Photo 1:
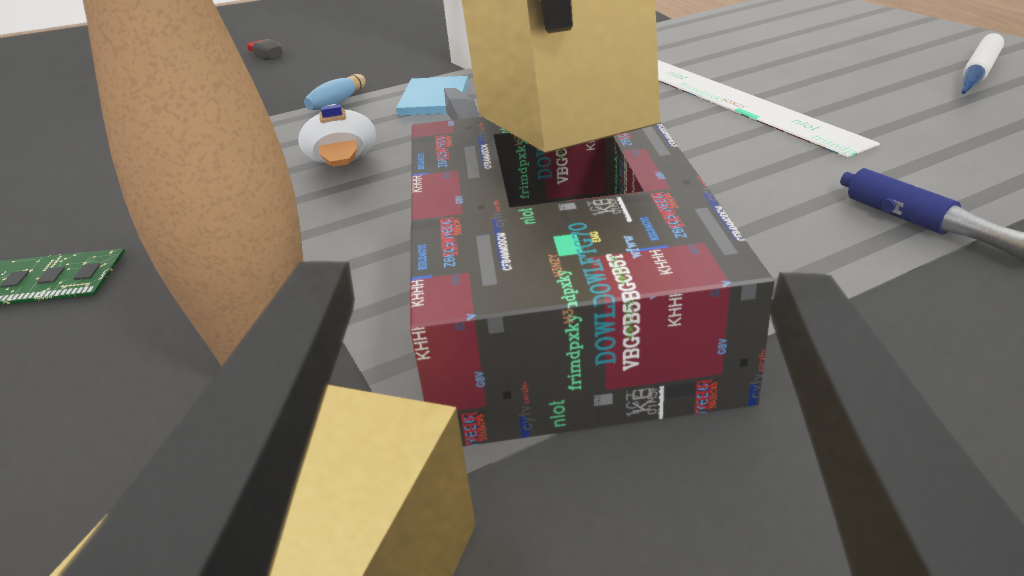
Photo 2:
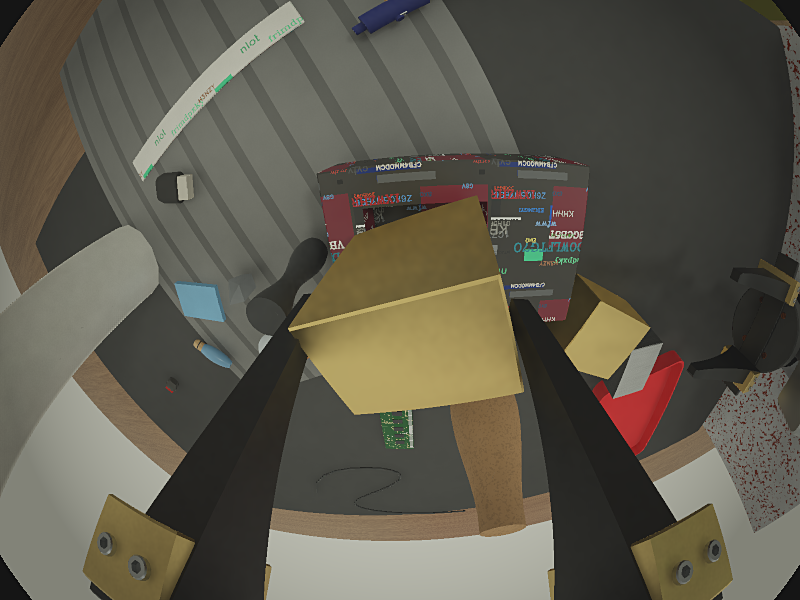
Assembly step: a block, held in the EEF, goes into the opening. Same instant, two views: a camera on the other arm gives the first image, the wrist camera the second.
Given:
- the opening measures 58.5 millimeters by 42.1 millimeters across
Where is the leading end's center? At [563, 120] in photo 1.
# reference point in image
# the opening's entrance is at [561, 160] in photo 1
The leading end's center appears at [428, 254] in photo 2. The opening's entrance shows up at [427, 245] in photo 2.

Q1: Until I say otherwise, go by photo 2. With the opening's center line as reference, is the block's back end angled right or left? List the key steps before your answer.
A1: Leading end at [428, 254]
50 mm back along its center line: [415, 326]
If it were straight, that would be at [435, 321]
The difference has a component of 20.0 px left
At about 3.35 px/mm, that's 20.0 / 3.35 = 6.0 mm
Its back end leans asin(6.0 / 50) = 7° that way, so its leading end points right
Final answer: left
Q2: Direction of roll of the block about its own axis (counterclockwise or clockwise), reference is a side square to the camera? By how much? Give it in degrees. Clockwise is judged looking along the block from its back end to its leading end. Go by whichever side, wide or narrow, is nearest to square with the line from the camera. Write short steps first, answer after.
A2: Across its leading end, its midline runs from [374, 270] to [488, 238]
Square to the camera, that would run from [368, 244] to [488, 265]
So it's rolled about 29° counterclockwise
Final answer: counterclockwise, 29 degrees
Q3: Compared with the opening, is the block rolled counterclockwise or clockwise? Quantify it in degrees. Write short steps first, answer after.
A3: Across its leading end, its midline runs from [374, 270] to [488, 238]
Matched to the opening, that would run from [369, 255] to [490, 254]
So it's rolled about 17° counterclockwise
Final answer: counterclockwise, 17 degrees
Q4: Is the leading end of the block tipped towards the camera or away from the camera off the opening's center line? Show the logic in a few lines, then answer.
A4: Leading end at [428, 254]
50 mm back along its center line: [415, 326]
If it were straight, that would be at [435, 321]
The difference has a component of 4.5 px away from the camera
At about 2.69 px/mm, that's 4.5 / 2.69 = 1.7 mm
Its back end leans asin(1.7 / 50) = 2° that way, so its leading end points towards the camera
Final answer: towards
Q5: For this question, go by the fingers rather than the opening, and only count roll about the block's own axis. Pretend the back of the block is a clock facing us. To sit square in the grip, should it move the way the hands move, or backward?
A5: It should move the way the hands move, 23°.
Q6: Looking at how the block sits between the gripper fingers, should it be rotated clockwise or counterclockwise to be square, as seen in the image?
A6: Clockwise
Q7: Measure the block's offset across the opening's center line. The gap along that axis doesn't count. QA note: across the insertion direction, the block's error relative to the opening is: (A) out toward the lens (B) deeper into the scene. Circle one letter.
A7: A
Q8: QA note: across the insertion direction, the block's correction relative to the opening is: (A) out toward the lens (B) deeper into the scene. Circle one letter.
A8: B
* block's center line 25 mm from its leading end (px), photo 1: [555, 42]
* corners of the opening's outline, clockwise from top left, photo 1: [493, 134], [605, 121], [644, 191], [509, 207]
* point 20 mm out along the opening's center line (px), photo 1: [559, 104]
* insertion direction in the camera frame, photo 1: [0.07, 0.83, 0.55]
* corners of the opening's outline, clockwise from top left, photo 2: [362, 208], [487, 201], [485, 280], [373, 286]
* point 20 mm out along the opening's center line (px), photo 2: [429, 262]
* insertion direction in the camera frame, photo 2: [0.04, -0.53, 0.85]
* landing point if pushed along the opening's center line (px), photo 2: [427, 243]
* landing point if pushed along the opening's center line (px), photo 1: [565, 159]
